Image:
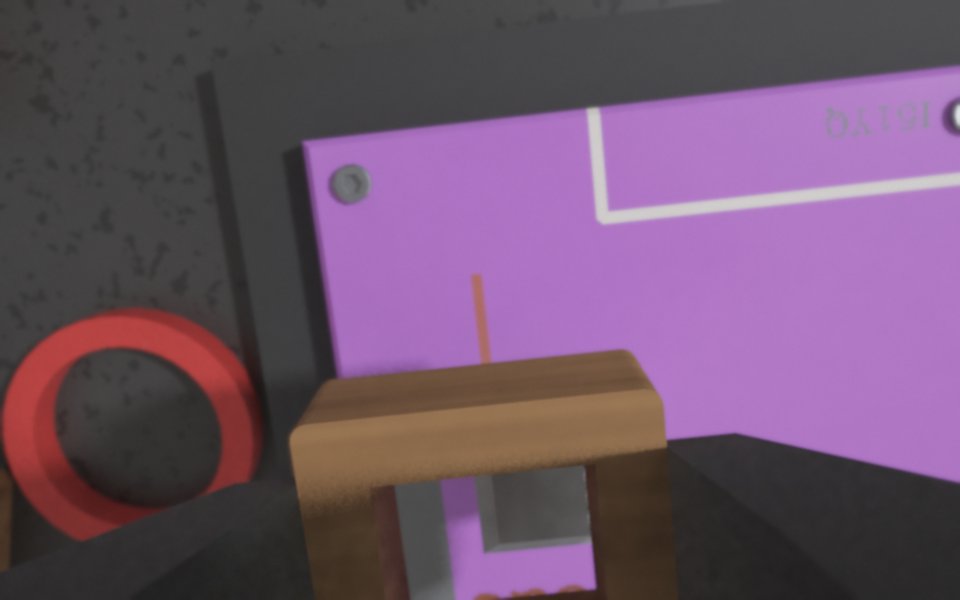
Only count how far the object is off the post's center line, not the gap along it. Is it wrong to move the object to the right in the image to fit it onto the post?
No

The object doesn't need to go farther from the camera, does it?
Yes, it does.

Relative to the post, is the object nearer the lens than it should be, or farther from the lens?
Nearer

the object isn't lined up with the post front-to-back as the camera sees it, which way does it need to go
back, away from the camera
